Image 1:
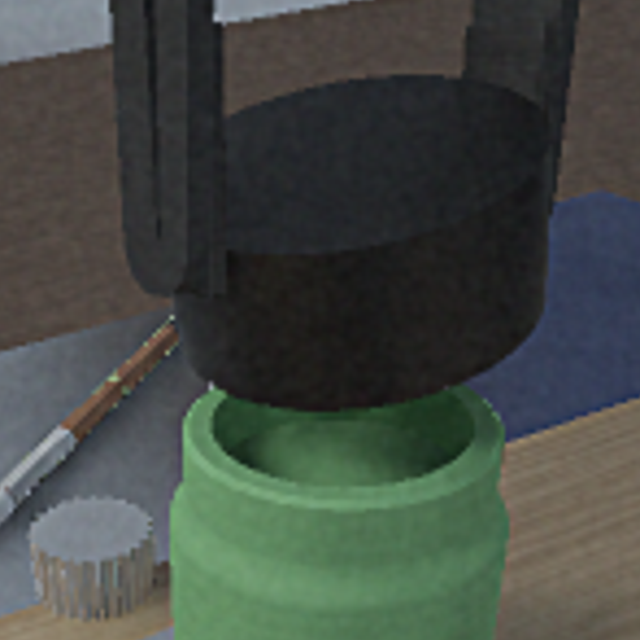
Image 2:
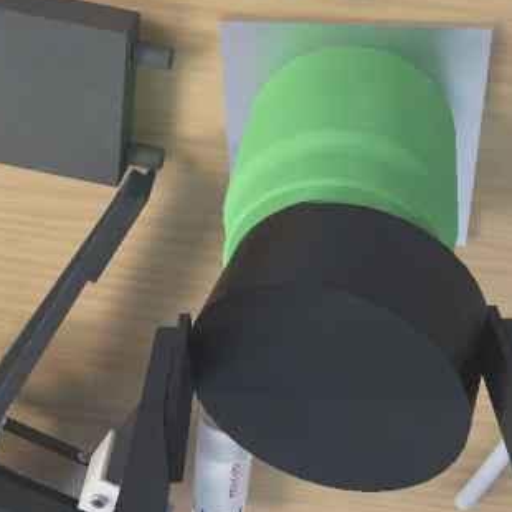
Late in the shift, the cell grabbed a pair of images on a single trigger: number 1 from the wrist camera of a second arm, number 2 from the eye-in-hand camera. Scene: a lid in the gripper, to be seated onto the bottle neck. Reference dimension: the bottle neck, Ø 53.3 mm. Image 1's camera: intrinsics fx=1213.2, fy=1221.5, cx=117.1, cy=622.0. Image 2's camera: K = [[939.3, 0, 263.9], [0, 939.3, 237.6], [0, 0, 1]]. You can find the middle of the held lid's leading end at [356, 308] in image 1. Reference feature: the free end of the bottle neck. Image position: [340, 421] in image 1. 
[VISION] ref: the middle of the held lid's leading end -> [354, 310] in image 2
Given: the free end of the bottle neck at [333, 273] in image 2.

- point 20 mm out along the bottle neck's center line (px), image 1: [346, 306]
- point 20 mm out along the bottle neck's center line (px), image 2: [325, 332]
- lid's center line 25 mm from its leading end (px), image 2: [322, 393]
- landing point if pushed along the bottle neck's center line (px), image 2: [358, 261]
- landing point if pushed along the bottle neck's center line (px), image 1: [351, 402]

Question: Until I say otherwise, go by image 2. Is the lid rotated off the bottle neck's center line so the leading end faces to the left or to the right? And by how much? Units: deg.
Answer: right, 11°

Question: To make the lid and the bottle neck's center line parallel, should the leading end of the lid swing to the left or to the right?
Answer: left

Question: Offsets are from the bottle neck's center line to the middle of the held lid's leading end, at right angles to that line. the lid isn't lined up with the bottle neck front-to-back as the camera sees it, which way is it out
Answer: forward, toward the camera

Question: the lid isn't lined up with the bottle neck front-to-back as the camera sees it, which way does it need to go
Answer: back, away from the camera

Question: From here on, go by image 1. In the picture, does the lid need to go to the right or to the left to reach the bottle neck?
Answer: It needs to go to the left.

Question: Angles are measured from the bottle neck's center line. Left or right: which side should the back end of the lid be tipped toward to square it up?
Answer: Right

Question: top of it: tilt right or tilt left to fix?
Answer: right
